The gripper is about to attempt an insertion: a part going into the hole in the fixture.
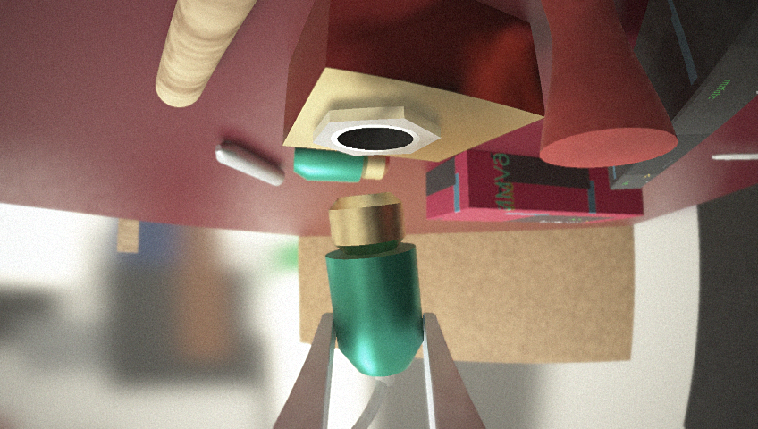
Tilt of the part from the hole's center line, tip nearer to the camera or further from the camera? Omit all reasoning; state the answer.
Nearer

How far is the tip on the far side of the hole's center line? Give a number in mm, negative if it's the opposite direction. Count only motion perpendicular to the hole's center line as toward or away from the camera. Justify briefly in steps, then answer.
Tip at [364, 194], hole at [375, 139]
Gap along the axis ≈ 13.7 mm
Pushed straight in, it lands at [364, 141]
Its miss has a component of 2.2 px further from the camera
Scale that way ≈ 1.18 px/mm
Offset = 2.2 / 1.18 = 1.9 mm
Final answer: 1.9

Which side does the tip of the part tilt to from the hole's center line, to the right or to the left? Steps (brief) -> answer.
Tip at [364, 194]
30 mm back along its center line: [377, 310]
If it were straight, that would be at [364, 315]
The difference has a component of 13.2 px to the right
At about 3.96 px/mm, that's 13.2 / 3.96 = 3.3 mm
Its tail end leans asin(3.3 / 30) = 6° that way, so its tip points to the left
Final answer: Left

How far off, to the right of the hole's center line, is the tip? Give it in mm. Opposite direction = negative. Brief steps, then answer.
Tip at [364, 194], hole at [375, 139]
Gap along the axis ≈ 13.7 mm
Pushed straight in, it lands at [364, 141]
Its miss has a component of 10.6 px to the left
Scale that way ≈ 3.94 px/mm
Offset = 10.6 / 3.94 = 2.7 mm
Final answer: -2.7

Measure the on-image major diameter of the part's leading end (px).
52 px

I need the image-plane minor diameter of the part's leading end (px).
1 px

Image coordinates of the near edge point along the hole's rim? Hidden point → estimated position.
[375, 127]

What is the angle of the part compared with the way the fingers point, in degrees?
59 degrees

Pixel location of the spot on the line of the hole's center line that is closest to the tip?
[375, 193]
